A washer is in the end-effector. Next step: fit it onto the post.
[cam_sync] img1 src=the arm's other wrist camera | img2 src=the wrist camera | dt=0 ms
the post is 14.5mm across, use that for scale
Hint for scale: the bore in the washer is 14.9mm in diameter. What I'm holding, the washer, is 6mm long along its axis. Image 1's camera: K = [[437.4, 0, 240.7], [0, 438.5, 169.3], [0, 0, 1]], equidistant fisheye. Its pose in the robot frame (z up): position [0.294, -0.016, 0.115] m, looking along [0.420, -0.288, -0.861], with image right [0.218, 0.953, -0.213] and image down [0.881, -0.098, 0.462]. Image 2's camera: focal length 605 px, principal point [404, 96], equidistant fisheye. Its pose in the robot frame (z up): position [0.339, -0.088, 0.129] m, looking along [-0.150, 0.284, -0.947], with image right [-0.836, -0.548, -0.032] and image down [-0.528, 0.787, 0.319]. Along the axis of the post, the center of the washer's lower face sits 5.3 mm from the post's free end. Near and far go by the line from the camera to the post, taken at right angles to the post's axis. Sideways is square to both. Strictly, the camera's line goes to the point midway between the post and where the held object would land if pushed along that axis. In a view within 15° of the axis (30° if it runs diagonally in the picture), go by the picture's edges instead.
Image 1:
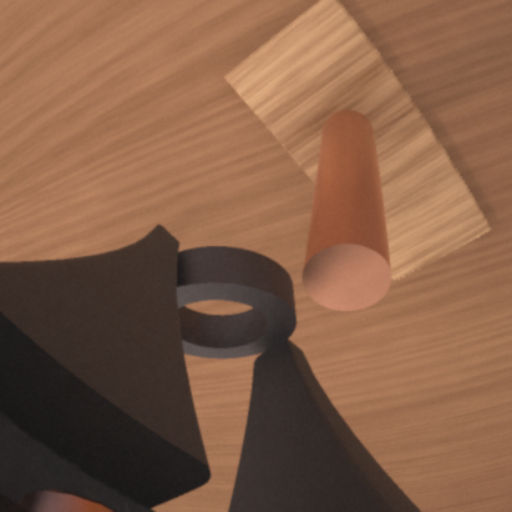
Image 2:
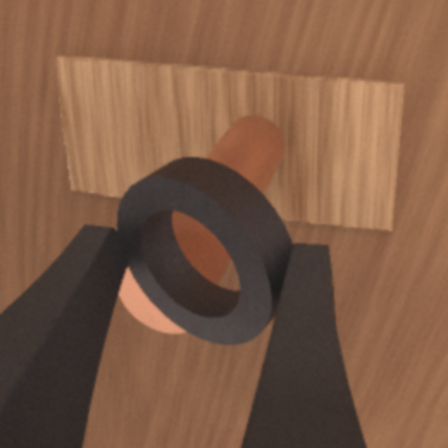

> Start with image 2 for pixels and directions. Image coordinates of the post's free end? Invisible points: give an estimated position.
[159, 296]

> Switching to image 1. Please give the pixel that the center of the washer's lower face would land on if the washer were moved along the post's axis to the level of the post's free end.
[227, 269]

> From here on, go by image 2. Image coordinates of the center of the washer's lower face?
[218, 240]

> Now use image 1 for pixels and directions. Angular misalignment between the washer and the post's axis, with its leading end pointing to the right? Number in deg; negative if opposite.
-14

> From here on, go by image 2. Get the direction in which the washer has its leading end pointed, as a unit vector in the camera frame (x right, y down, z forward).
[0.33, -0.30, 0.89]

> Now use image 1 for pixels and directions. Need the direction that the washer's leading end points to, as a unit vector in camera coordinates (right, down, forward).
[-0.01, -0.65, 0.76]

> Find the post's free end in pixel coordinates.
[346, 279]

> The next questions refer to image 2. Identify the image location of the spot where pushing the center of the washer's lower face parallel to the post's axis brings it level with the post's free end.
[229, 220]

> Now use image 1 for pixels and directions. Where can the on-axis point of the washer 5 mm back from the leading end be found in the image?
[218, 318]

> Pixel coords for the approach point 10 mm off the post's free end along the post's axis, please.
[344, 325]

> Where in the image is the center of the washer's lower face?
[219, 291]

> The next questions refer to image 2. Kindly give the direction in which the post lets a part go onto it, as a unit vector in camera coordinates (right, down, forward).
[0.03, -0.32, 0.95]

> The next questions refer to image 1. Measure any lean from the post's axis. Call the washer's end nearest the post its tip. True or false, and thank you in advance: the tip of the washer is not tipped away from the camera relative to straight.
True

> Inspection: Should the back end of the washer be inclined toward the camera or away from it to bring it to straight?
The back end should be inclined 12° toward the camera.

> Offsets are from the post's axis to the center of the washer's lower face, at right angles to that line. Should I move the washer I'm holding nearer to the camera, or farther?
I should move it nearer.

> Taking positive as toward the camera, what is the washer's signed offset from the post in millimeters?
-2.8 mm

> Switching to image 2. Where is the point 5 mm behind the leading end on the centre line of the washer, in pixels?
[194, 260]
